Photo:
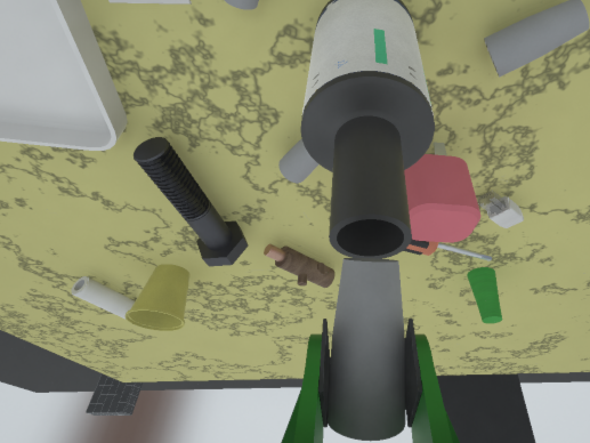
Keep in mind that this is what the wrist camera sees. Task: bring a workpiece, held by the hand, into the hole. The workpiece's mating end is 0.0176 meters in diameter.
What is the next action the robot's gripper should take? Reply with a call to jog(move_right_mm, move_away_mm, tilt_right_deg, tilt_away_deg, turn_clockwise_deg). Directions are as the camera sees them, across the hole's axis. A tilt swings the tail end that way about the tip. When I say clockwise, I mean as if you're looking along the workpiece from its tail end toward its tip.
jog(0.0, 1.7, 4, -33, 0)
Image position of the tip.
(370, 259)
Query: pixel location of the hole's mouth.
(370, 239)
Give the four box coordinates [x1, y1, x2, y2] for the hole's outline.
[336, 219, 403, 256]
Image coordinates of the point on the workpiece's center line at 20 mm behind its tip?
(368, 344)
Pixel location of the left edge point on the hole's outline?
(336, 239)
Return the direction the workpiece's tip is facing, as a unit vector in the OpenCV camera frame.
[0.04, -0.99, 0.13]
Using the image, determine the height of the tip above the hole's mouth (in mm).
7
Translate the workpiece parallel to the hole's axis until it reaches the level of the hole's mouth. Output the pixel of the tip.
(370, 235)
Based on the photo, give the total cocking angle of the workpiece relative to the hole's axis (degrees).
33
